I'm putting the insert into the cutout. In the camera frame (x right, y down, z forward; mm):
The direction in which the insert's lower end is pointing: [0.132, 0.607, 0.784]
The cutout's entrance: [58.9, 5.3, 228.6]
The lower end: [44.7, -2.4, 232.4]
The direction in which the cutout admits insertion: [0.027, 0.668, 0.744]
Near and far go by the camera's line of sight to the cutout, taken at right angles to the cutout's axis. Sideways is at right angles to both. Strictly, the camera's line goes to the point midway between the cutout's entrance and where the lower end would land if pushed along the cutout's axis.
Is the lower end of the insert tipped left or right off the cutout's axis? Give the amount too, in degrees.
right, 5 deg

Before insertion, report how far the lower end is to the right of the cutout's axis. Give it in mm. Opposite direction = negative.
-16

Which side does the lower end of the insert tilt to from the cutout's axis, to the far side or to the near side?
far side

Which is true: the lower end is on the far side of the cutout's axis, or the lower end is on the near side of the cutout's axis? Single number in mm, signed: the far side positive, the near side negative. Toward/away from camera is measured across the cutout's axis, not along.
+4
